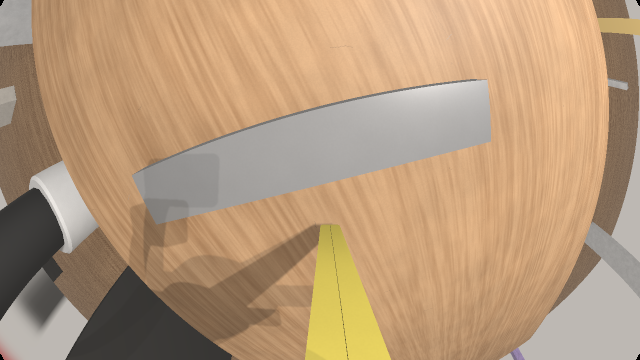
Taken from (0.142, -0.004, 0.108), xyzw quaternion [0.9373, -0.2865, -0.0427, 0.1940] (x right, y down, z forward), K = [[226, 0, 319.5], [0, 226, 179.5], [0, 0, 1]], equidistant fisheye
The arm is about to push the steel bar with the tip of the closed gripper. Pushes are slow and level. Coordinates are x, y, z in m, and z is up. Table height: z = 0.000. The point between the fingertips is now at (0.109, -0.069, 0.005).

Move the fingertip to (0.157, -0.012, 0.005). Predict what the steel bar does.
It slides, and turns counterclockwise by about 20° (seen from above).
